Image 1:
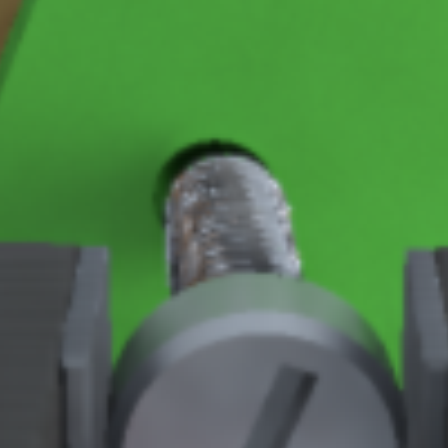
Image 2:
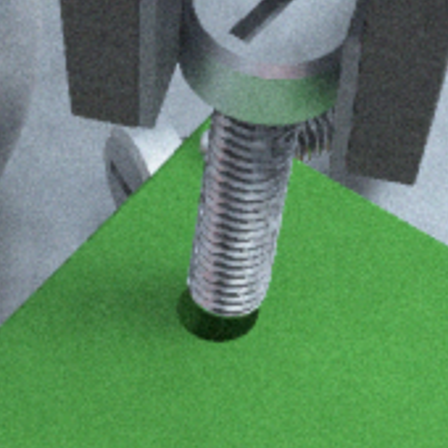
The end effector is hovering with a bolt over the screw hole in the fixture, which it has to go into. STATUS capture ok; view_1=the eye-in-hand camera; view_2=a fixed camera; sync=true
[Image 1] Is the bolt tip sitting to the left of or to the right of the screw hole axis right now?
Right

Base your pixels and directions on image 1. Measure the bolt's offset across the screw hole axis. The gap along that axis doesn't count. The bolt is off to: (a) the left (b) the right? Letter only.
b

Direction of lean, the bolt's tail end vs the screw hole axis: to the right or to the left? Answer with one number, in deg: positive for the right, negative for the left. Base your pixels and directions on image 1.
4

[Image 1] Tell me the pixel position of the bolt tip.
(225, 210)

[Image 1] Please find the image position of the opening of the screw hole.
(215, 198)

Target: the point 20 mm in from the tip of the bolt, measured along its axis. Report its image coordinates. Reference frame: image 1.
(238, 307)

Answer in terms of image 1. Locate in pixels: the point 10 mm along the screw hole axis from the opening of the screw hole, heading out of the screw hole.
(212, 243)

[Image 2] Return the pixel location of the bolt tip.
(227, 287)

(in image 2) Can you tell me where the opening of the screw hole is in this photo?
(217, 309)

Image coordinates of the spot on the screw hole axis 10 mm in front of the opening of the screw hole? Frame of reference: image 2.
(221, 253)

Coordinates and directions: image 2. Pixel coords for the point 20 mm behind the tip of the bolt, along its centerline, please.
(246, 170)

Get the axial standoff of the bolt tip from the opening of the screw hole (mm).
3.8

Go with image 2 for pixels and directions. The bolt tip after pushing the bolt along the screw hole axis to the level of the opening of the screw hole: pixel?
(225, 308)

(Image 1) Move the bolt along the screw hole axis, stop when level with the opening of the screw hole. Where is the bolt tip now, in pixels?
(226, 194)
